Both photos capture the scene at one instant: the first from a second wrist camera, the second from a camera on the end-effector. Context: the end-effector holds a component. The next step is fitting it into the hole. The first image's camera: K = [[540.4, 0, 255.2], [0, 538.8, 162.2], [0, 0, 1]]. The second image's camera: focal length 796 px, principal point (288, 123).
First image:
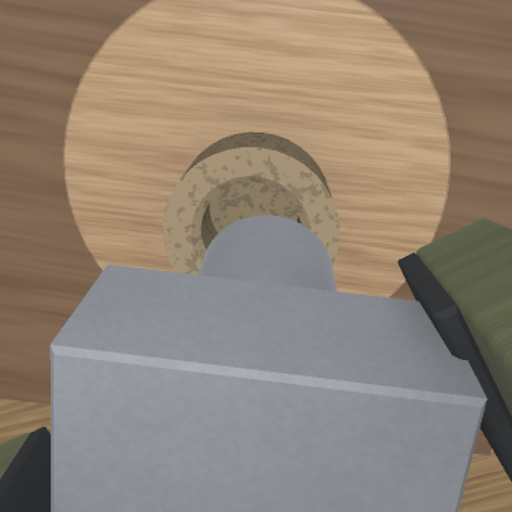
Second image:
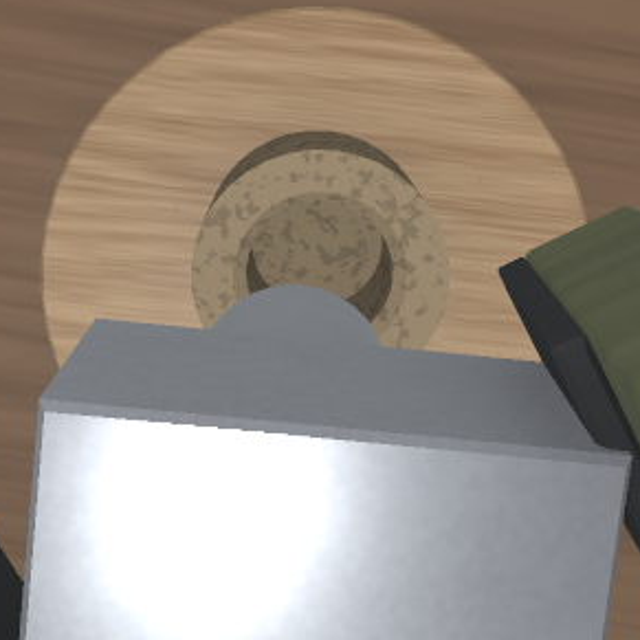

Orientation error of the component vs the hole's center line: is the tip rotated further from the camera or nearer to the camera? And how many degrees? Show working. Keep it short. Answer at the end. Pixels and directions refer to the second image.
Tip at (292, 378)
30 mm back along its center line: (298, 520)
If it were straight, that would be at (291, 537)
The difference has a component of 16.7 px nearer to the camera
At about 10.89 px/mm, that's 16.7 / 10.89 = 1.5 mm
Its tail end leans asin(1.5 / 30) = 3° that way, so its tip points further from the camera
Final answer: 3 degrees further
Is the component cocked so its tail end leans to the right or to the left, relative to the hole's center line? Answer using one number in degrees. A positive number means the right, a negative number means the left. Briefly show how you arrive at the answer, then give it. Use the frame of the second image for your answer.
Tip at (292, 378)
30 mm back along its center line: (298, 520)
If it were straight, that would be at (291, 537)
The difference has a component of 7.8 px to the right
At about 11.79 px/mm, that's 7.8 / 11.79 = 0.7 mm
Its tail end leans asin(0.7 / 30) = 1° that way, so its tip points to the left
Final answer: 1
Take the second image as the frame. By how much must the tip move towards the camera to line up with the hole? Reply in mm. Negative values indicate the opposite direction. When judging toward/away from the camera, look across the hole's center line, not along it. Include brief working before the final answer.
The second image: tip at (292, 378), hole at (320, 277)
The first image: tip at (266, 276), hole at (250, 233)
Let g be the gap along the axis, d the offset away from the second image's camera, and s the offset to the right in the second image
s ≈ -4.4 mm
In the second image it looks 11.8 mm out along the axis: 0.32 g + 0.95 d + 0.05 s = 11.8
In the first image it looks 7.1 mm out along the axis: 0.35 g - 0.92 d + 0.17 s = 7.1
Solving: g = 29.5 mm, d = 2.7 mm
Final answer: 2.7
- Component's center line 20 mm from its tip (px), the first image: (261, 343)
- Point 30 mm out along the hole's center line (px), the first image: (242, 292)
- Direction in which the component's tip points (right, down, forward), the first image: [0.06, -0.27, 0.96]
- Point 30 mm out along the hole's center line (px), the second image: (327, 357)
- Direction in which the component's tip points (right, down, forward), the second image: [-0.01, -0.08, 1.00]
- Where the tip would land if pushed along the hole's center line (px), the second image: (292, 294)
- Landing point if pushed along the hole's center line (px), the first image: (269, 222)
